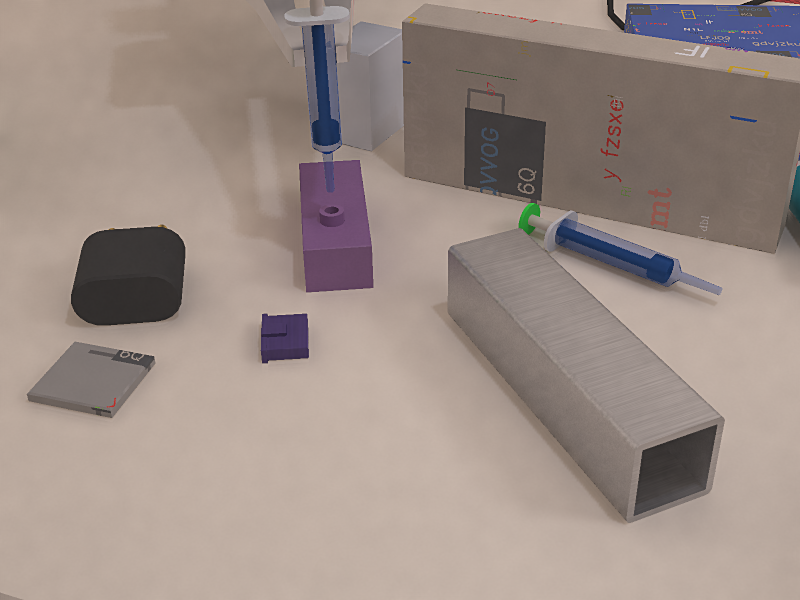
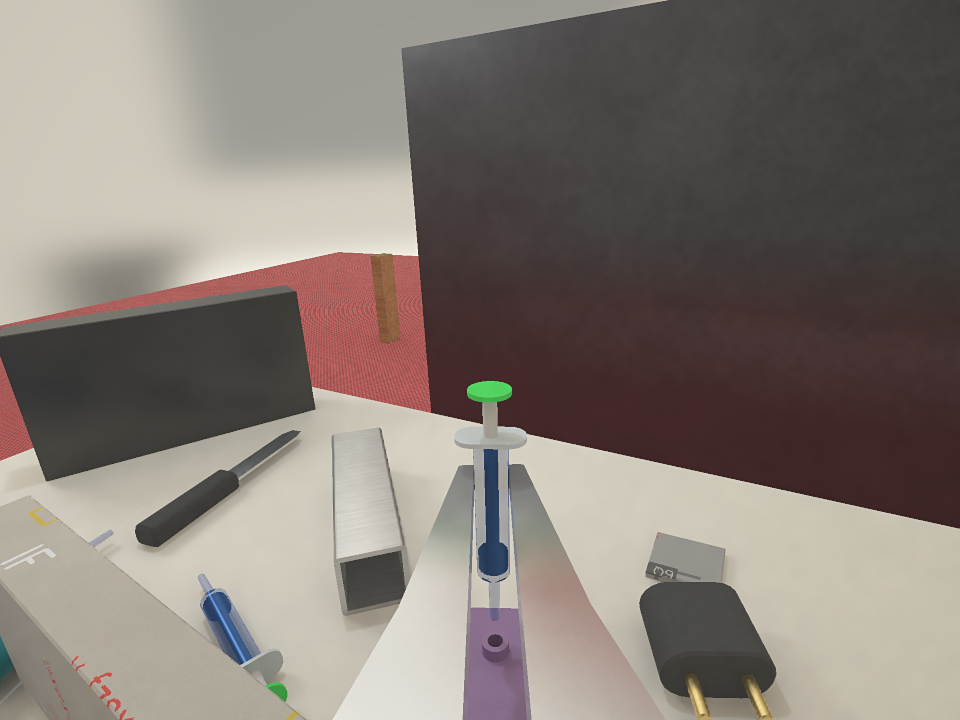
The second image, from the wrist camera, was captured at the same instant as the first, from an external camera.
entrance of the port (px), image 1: (331, 210)
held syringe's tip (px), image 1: (330, 190)
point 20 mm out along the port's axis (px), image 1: (328, 163)
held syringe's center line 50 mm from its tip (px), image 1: (320, 66)
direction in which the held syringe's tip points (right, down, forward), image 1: [0.03, 0.81, 0.59]
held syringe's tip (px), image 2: (494, 617)
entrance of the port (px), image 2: (495, 640)
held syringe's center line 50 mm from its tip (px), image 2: (491, 490)
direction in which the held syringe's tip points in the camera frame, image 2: [0.03, 0.95, 0.32]
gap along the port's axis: 9 mm
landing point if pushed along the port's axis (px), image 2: (495, 637)
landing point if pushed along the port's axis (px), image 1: (331, 211)
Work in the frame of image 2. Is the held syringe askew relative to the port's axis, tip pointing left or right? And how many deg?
left, 1.0 degrees
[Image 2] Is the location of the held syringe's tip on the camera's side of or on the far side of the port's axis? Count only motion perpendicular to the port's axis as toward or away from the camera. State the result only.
far side
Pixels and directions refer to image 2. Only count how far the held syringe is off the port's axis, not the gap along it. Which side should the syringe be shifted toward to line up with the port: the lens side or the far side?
the lens side
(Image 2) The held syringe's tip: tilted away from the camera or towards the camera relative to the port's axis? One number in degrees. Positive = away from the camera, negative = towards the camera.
-1.4
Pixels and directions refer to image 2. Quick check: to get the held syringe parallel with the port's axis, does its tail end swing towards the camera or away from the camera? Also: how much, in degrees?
towards, 1.4 degrees
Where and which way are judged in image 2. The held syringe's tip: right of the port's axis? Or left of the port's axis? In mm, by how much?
0 mm
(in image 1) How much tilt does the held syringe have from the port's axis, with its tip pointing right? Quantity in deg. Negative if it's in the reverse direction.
0.8
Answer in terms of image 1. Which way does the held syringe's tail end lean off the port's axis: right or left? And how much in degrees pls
left, 0.8 degrees
